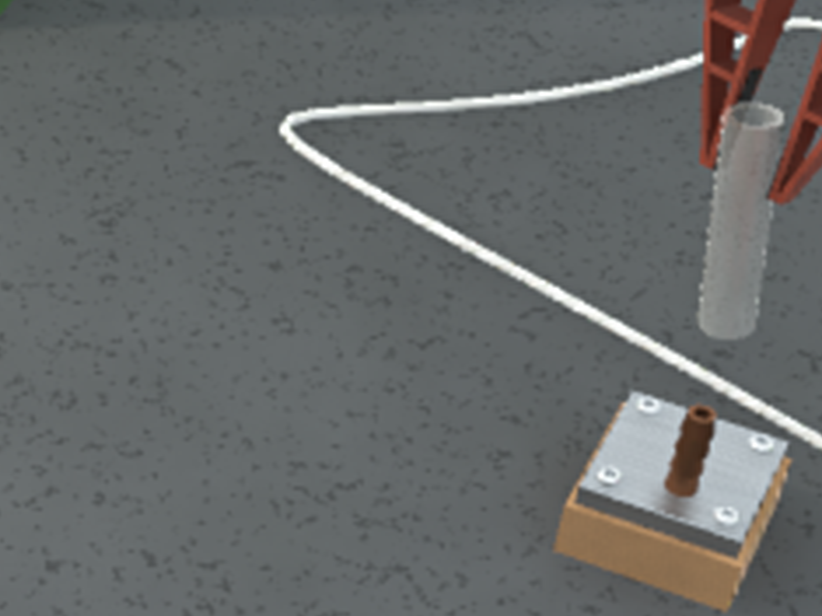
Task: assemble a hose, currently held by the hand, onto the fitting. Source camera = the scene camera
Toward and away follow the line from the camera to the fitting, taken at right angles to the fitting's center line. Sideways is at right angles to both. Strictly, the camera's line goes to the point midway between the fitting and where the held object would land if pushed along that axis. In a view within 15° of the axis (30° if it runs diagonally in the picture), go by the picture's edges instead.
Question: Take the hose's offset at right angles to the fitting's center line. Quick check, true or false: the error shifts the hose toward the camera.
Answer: False
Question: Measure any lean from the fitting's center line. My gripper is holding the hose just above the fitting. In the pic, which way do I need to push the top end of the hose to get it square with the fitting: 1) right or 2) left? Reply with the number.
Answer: 1
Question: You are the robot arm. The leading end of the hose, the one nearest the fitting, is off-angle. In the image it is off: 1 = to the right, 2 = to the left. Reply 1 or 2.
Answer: 1
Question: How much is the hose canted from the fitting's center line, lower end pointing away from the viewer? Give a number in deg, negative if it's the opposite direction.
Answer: -2
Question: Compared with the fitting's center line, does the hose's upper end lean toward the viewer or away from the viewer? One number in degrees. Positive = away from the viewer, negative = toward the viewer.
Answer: 2
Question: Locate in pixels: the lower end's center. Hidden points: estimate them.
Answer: [725, 325]
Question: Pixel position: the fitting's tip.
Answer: [702, 413]
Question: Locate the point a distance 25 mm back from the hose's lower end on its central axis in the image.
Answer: [739, 225]
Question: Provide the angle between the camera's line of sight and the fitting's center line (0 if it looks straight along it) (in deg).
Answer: 54
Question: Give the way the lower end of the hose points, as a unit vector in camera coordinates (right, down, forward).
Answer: [0.05, 0.78, 0.62]
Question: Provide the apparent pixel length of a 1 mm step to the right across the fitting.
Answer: 4.5
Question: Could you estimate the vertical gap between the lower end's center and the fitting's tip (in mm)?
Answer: 22.5
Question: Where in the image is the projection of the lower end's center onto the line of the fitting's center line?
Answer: [725, 333]
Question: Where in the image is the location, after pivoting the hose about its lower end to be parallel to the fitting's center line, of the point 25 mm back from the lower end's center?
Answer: [753, 230]
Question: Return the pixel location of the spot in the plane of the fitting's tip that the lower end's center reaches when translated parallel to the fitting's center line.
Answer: [702, 405]
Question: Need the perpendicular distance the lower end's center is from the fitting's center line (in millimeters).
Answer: 2.9
